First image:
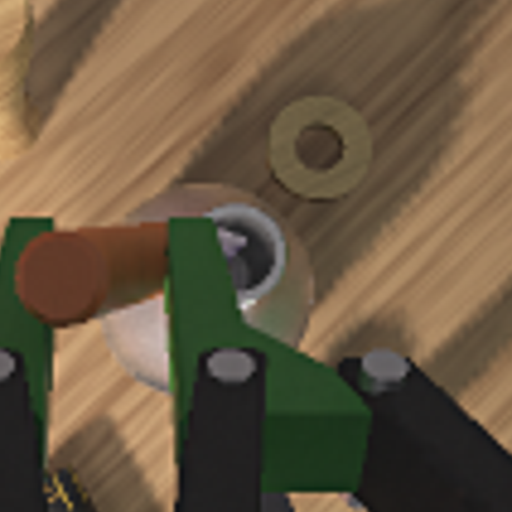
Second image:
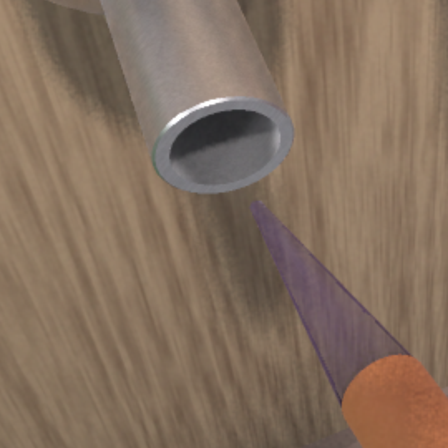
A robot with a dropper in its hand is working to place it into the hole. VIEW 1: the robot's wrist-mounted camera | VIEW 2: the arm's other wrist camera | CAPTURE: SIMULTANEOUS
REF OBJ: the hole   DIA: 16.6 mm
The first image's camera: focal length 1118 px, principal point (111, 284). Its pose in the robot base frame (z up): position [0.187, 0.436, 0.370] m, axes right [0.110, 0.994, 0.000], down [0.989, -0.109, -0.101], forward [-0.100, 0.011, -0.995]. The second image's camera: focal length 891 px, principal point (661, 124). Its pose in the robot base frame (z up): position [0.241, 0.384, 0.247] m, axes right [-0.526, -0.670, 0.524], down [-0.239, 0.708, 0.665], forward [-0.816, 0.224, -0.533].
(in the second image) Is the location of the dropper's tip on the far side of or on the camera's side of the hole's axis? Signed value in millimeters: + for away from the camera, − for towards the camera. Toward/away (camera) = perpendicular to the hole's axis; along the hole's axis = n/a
0.1

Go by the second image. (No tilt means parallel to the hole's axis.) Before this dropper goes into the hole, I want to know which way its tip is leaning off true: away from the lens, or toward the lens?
Away from the lens

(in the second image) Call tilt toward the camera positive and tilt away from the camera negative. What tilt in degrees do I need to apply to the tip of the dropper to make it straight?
+18°
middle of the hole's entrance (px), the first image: (236, 253)
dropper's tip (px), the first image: (241, 241)
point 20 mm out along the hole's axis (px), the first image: (248, 239)
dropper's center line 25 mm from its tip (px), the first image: (217, 246)
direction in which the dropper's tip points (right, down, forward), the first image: [0.28, -0.07, 0.96]
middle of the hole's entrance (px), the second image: (226, 148)
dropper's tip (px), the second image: (256, 206)
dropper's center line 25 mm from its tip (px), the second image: (313, 289)
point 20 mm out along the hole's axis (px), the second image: (262, 238)
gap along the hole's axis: 13.5 mm
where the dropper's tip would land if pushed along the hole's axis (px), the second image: (232, 146)
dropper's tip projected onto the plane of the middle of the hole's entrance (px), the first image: (233, 250)

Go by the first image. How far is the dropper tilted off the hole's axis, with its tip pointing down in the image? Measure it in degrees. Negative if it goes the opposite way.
-10

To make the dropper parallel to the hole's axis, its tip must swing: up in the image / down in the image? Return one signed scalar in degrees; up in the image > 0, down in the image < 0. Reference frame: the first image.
-10

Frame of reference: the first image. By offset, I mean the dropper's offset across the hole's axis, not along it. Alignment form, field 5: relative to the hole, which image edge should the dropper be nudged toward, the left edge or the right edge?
Right edge

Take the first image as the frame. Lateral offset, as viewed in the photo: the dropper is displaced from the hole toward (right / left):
Left
